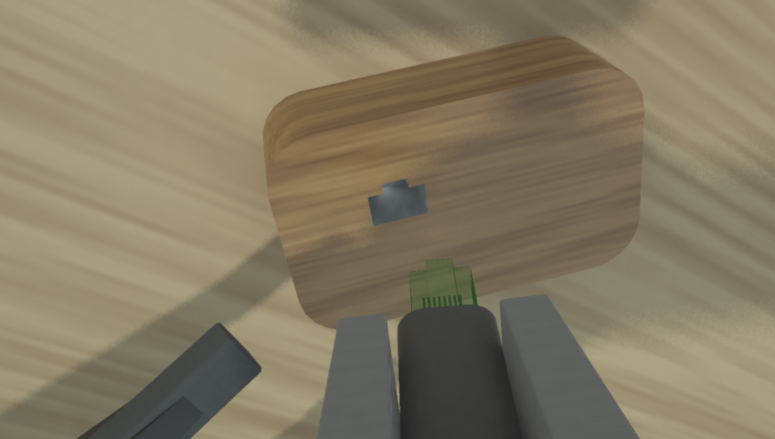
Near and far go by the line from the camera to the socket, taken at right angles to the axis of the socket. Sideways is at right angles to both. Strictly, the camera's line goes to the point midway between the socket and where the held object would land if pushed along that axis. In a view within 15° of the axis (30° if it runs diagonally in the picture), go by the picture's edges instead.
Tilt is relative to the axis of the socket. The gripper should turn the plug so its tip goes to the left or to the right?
So the tip goes to the left.
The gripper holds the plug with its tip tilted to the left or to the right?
The tip is tilted to the right.
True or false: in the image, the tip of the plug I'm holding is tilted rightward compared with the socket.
True
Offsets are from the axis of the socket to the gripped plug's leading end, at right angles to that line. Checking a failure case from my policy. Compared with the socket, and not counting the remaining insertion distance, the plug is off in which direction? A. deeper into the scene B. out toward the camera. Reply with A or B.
A
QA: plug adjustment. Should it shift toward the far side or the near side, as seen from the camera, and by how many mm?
Near side, 8.5 mm
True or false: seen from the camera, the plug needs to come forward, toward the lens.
True
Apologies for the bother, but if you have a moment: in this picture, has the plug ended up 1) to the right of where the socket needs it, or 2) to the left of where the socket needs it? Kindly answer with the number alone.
1
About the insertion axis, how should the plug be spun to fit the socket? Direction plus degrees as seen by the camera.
CCW 4°
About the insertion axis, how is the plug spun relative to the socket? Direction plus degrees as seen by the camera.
CW 4°
